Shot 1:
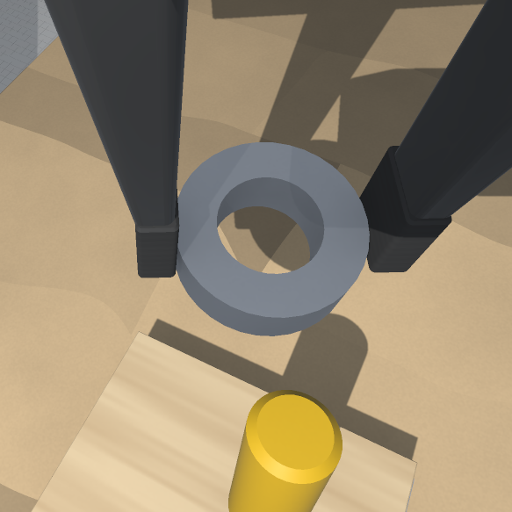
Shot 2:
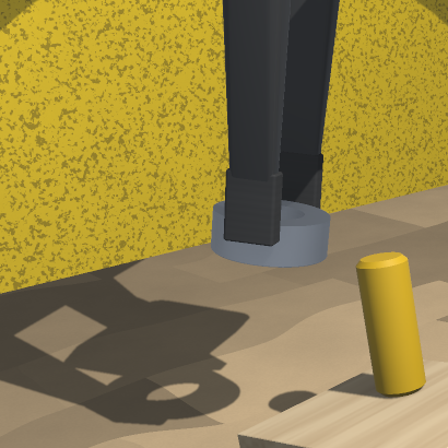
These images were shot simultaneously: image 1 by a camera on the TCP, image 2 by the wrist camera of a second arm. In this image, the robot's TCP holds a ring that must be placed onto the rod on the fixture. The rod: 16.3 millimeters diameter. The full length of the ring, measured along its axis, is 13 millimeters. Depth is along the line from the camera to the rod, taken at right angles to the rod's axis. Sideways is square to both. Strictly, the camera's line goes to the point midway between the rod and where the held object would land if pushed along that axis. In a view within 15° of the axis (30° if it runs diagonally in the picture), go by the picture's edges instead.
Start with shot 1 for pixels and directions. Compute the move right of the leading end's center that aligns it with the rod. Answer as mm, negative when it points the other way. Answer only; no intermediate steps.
+14
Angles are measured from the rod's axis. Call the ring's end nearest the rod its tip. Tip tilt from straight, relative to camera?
14° away from the camera.
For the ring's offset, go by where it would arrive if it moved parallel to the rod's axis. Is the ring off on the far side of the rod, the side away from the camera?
Yes
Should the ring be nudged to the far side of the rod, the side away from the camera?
No
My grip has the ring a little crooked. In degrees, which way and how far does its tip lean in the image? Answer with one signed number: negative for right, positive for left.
5°
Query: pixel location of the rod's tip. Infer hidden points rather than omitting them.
(295, 430)
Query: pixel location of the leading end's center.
(260, 249)
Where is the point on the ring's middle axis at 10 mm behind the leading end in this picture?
(267, 229)
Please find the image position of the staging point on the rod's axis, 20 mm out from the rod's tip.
(315, 377)
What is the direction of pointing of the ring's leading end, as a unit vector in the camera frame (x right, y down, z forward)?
[0.07, 0.47, 0.88]
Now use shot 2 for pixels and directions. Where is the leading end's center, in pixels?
(269, 251)
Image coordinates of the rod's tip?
(380, 257)
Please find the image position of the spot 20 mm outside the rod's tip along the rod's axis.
(370, 193)
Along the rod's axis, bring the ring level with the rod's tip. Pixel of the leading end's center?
(272, 268)
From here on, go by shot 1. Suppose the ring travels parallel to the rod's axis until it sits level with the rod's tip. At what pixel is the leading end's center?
(257, 265)
